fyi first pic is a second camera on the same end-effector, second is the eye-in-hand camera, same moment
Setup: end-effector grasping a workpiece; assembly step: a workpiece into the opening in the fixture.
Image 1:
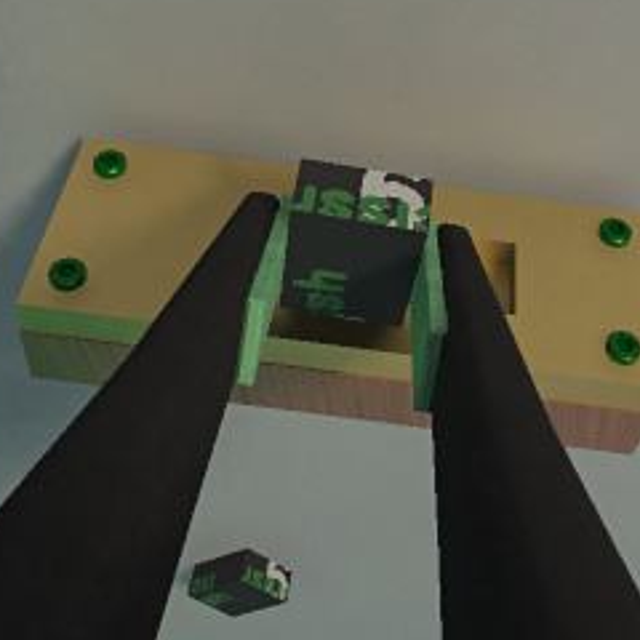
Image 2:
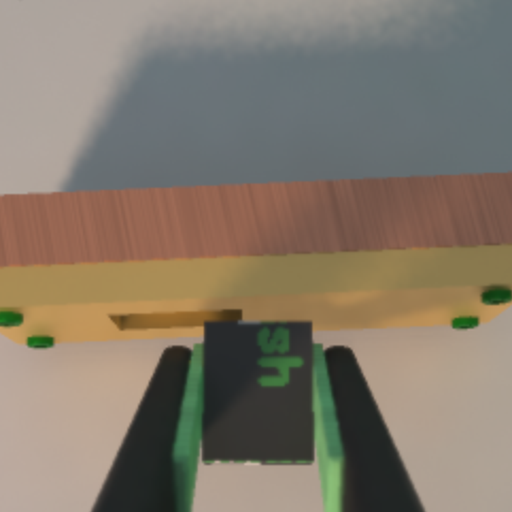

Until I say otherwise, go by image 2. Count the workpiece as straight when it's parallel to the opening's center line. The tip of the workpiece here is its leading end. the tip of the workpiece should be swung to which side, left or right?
left

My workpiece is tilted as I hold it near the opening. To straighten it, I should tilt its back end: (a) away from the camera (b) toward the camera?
a

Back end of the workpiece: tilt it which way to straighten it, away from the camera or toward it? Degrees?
Away from the camera, 2°

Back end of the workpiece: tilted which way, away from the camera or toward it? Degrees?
Toward the camera, 2°

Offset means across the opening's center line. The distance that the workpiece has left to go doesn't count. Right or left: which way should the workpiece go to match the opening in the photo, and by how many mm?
Left, 13.2 mm

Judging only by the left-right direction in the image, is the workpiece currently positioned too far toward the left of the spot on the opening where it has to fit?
No

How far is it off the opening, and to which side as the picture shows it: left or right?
13.2 mm to the right

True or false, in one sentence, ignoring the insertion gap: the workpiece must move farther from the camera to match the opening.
True, it must move farther from the camera.
